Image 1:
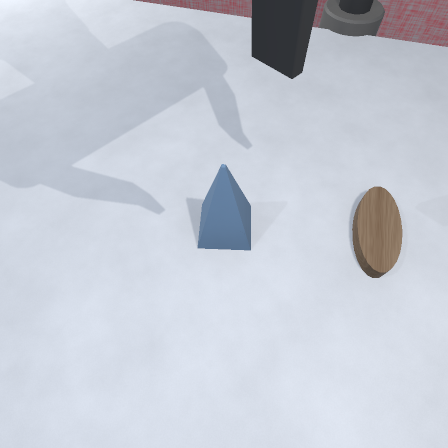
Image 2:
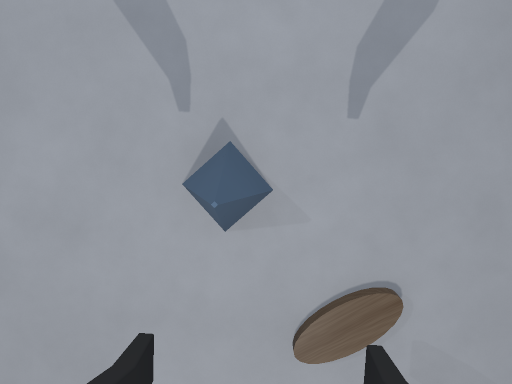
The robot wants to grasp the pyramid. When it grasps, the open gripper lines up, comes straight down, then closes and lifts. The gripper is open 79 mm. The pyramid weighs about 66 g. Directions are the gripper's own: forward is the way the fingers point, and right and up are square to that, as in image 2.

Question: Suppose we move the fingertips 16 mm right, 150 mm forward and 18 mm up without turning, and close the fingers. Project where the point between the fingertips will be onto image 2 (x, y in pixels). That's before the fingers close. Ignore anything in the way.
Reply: [287, 232]

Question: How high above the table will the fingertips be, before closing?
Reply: 35 mm

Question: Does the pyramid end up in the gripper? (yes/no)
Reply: no

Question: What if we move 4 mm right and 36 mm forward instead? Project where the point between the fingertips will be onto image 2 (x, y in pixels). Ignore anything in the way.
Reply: [268, 324]

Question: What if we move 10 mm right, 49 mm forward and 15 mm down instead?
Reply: [279, 343]
